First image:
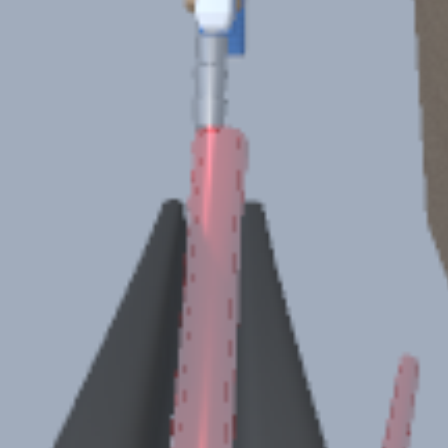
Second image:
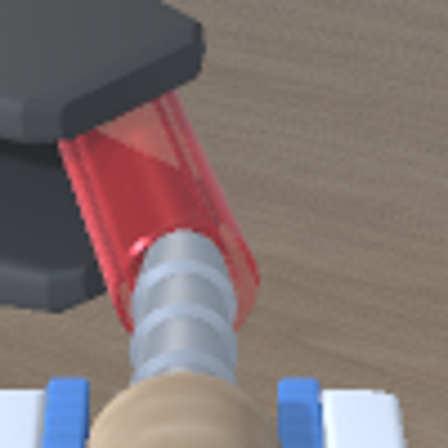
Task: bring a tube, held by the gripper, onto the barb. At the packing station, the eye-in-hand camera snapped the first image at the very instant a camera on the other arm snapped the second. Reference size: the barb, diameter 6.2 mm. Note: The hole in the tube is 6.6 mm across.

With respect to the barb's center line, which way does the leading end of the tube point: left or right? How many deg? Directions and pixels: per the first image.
right, 2°
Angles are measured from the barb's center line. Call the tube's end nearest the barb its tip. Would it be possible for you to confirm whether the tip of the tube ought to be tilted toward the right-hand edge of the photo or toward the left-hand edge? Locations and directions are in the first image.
It ought to be tilted toward the left-hand edge.
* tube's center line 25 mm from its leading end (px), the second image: (121, 127)
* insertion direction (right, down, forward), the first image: [0.02, -0.96, 0.29]
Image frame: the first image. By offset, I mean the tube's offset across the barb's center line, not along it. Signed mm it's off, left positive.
-2.1 mm
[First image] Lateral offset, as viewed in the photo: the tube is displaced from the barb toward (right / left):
Right
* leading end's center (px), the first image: (220, 134)
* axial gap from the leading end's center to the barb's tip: 0.9 mm
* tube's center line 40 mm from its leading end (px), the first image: (205, 385)
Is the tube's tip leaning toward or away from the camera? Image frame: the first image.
It's leaning away from the camera.
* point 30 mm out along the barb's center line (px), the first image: (202, 313)
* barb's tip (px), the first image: (208, 129)
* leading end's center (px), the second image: (187, 291)
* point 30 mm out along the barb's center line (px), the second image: (184, 73)
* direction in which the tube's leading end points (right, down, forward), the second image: [0.18, 0.38, -0.91]
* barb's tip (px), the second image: (184, 266)
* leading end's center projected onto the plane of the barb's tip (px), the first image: (221, 129)
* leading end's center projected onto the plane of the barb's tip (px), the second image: (187, 298)
